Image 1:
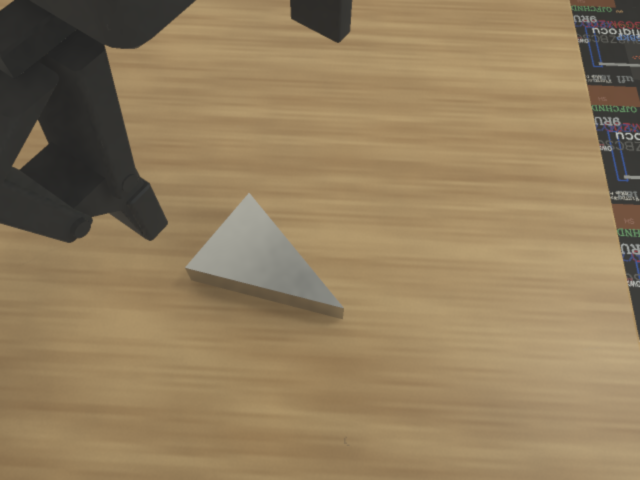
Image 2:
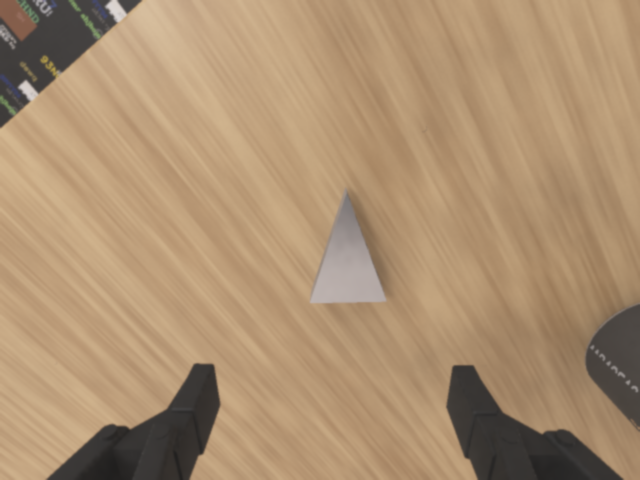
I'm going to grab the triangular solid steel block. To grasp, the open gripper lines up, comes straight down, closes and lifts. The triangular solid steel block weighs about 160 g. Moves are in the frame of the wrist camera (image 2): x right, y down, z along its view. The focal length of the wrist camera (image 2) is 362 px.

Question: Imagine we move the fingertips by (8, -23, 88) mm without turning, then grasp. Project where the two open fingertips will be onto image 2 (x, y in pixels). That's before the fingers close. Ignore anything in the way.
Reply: (271, 289) and (410, 289)

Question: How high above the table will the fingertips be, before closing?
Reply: 5 mm

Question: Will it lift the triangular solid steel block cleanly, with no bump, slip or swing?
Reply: Yes.

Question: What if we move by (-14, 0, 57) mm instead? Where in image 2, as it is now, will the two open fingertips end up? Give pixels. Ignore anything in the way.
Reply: (221, 341) and (382, 342)

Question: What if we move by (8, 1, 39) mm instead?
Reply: (257, 354) and (435, 355)

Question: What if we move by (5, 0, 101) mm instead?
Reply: (269, 322) and (399, 322)

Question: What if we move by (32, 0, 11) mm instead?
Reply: (306, 373) and (520, 374)

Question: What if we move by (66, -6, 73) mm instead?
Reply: (370, 323) and (520, 323)

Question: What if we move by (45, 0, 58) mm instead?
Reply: (333, 340) and (494, 341)
